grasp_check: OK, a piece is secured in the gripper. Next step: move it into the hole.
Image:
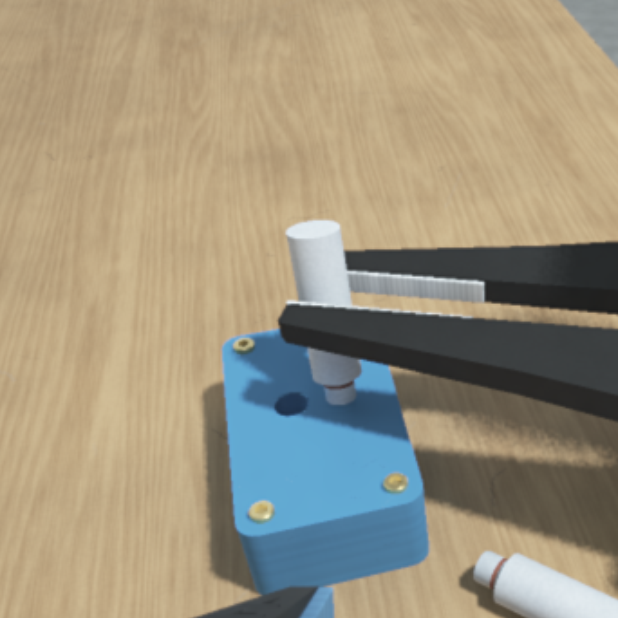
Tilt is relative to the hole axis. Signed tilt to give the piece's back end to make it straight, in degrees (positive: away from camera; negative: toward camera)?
-12°

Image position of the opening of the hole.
(291, 403)

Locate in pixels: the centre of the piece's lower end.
(341, 397)

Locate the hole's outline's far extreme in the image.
(289, 393)

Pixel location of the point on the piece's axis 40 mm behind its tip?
(313, 233)

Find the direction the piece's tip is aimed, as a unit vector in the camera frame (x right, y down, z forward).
[0.05, 0.87, 0.49]

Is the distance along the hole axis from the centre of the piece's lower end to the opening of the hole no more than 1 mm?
yes

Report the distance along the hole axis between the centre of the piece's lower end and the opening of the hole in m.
0.0008 m

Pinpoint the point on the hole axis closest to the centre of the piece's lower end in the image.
(290, 401)

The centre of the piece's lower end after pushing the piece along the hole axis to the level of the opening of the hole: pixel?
(342, 400)
